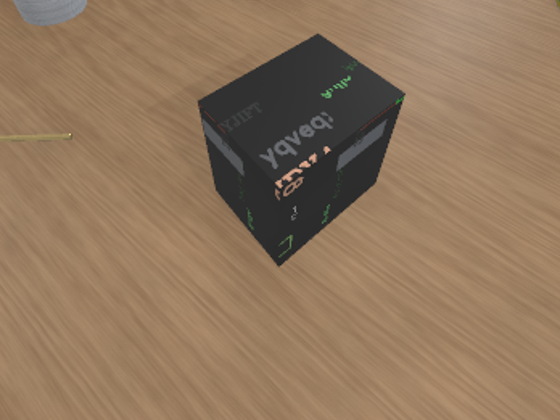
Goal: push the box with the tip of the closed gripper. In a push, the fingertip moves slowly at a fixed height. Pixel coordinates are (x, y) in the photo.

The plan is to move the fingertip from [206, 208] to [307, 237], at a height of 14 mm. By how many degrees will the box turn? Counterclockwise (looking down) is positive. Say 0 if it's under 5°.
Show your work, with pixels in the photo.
In the photo, it goes mostly right.
The center of mass is at [298, 148]. Projected to the push's height, it's at [296, 176].
The push's line passes below the center of mass.
Pushing right, below the center of mass, turns it counterclockwise.
Answer: 23
